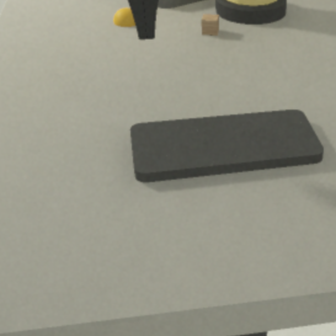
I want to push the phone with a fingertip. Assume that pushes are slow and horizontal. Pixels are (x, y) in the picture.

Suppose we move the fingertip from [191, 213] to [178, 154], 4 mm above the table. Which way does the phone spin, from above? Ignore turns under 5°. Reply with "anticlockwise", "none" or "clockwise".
clockwise
